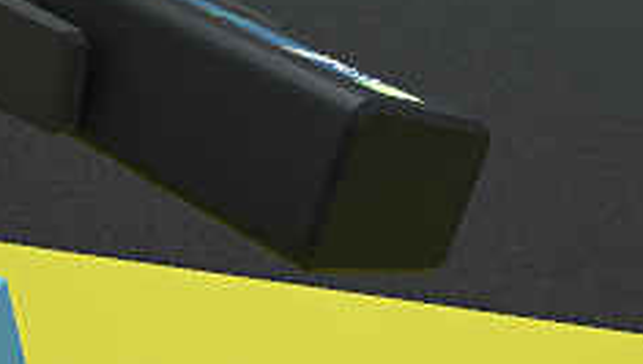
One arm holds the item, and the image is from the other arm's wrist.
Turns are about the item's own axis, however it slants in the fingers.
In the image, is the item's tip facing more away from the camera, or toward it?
Toward
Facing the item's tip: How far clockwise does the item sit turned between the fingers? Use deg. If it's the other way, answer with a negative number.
11
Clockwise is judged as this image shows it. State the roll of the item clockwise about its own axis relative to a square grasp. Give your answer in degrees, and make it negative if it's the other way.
11
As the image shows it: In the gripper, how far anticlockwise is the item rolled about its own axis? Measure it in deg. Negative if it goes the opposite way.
-11
